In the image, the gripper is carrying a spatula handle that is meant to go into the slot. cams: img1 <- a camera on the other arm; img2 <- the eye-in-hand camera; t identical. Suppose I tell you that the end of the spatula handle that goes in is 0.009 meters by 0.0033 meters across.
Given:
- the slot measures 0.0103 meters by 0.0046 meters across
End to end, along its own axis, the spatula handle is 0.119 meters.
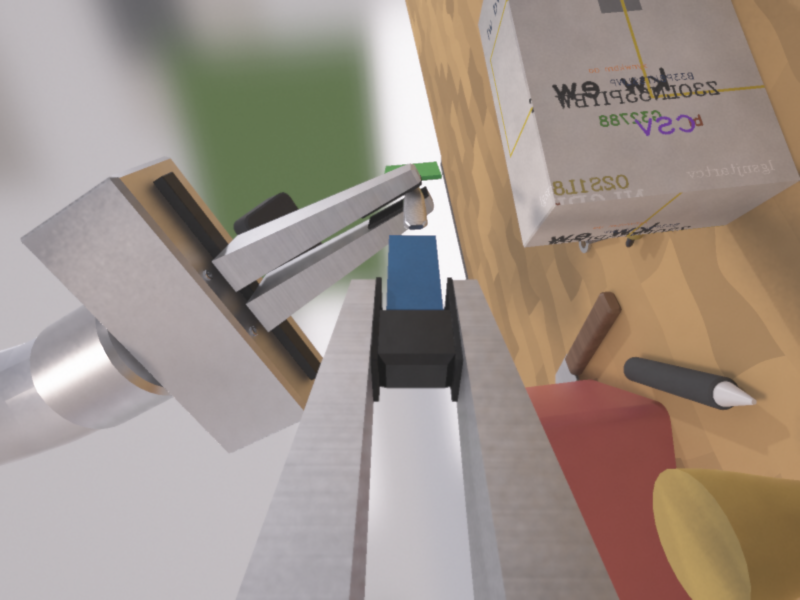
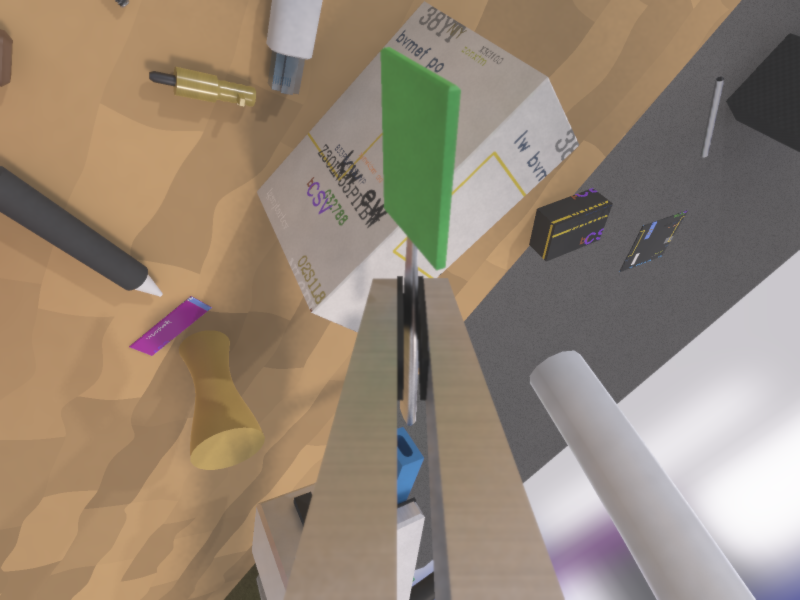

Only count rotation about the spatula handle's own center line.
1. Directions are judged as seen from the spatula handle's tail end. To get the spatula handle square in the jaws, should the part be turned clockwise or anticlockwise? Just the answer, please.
Clockwise
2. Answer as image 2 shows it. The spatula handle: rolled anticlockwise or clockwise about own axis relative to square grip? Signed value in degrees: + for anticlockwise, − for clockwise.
24
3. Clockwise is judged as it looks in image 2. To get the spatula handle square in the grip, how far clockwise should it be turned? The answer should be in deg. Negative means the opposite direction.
24
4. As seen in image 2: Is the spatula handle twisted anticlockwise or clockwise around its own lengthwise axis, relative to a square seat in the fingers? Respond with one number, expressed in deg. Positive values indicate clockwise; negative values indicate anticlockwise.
-24
